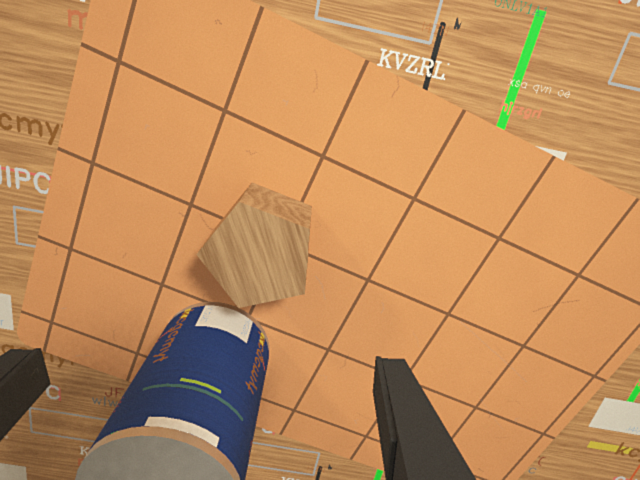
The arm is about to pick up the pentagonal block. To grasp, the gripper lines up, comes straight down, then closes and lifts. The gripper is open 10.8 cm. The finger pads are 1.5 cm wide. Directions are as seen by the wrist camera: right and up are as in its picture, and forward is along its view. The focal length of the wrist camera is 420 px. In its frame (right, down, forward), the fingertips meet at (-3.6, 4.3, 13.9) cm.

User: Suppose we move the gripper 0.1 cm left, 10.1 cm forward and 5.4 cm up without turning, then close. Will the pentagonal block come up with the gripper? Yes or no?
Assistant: Yes

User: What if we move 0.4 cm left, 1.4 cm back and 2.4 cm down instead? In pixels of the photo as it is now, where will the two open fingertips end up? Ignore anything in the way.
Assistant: (4, 459) and (367, 468)

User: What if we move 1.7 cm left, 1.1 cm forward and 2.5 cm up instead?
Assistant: (20, 286) and (322, 293)

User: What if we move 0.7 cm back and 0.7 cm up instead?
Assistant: (33, 348) and (376, 357)

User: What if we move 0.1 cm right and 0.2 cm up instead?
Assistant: (50, 358) and (377, 367)

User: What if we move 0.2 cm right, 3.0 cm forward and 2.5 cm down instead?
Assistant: (100, 406) and (369, 413)

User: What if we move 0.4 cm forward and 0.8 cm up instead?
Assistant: (54, 339) and (372, 346)

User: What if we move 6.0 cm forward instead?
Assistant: (129, 327) and (357, 333)
